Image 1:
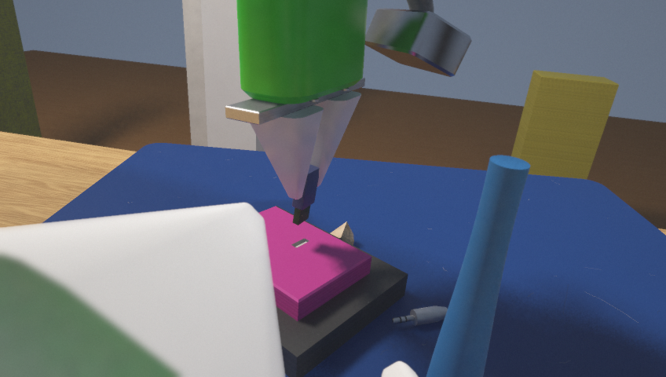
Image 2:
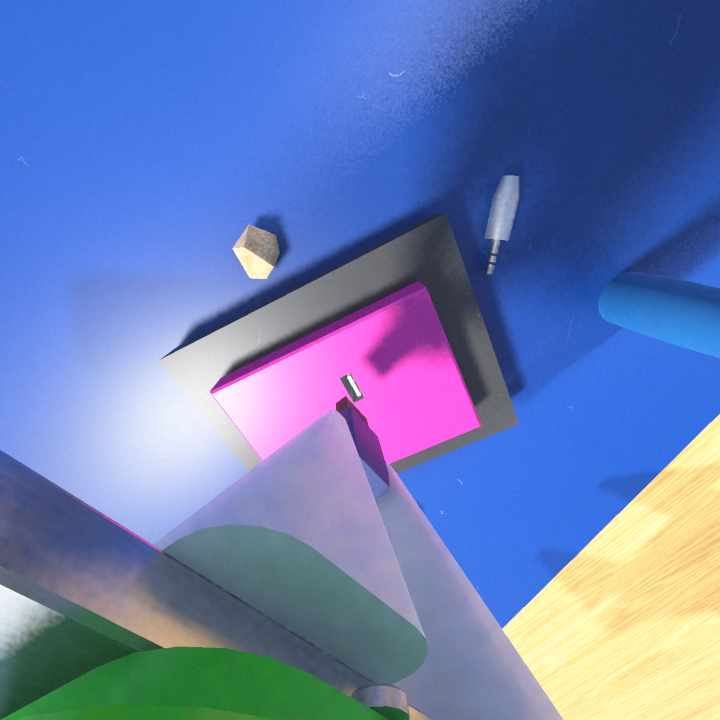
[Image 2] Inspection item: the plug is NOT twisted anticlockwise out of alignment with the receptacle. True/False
False
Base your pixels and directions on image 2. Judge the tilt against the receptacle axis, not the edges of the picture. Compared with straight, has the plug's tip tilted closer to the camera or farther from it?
Farther from the camera.
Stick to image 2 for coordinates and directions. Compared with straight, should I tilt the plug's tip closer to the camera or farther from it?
Closer to the camera.
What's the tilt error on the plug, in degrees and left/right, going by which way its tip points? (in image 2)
4° left
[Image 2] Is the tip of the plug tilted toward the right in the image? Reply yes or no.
no
